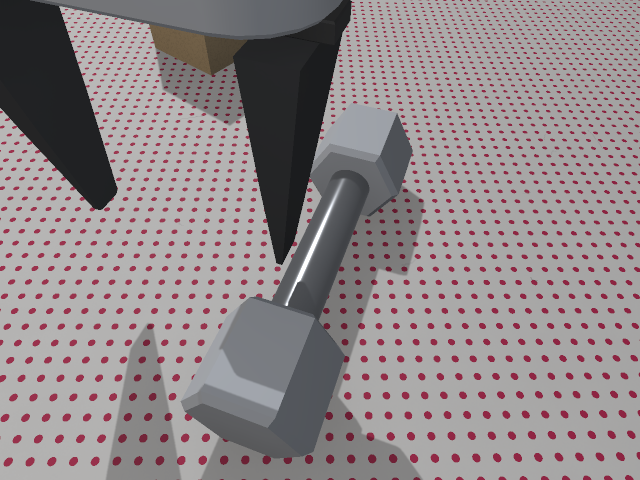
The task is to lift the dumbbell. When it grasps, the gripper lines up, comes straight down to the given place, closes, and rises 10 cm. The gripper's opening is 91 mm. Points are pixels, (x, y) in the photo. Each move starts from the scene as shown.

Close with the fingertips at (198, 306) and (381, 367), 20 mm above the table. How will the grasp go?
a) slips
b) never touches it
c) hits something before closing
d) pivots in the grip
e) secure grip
d

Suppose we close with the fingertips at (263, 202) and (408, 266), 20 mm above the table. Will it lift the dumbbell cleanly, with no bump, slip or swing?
No.

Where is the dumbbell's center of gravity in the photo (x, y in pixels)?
(322, 248)
